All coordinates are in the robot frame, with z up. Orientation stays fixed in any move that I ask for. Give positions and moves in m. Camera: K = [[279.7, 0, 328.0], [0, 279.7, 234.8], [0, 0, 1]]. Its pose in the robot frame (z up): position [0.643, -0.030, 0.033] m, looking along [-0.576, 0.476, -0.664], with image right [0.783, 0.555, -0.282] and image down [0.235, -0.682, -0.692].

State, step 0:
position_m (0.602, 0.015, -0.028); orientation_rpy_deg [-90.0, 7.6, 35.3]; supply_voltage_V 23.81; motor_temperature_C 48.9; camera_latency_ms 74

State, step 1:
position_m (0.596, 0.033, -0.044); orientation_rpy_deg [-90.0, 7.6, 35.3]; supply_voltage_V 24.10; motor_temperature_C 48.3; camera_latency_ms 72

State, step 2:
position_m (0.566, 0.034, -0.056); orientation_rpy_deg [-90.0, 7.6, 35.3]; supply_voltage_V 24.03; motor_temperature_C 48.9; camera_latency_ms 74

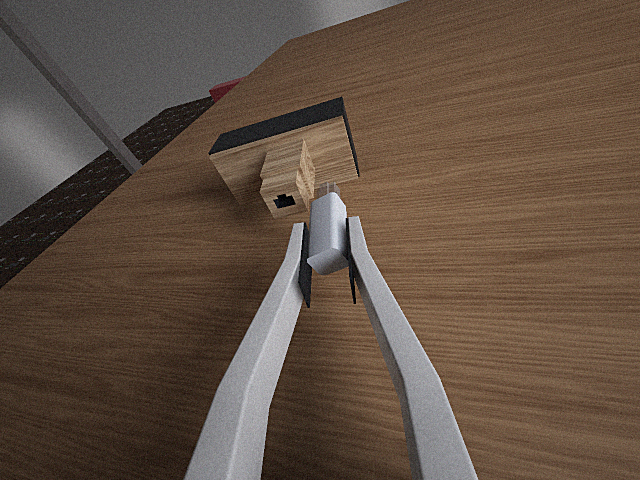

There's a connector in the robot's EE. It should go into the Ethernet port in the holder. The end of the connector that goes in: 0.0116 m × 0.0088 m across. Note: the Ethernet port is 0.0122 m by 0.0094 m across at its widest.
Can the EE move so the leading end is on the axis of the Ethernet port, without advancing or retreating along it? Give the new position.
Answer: (0.543, 0.018, -0.059)
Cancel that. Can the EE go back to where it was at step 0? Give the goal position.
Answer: (0.602, 0.015, -0.028)
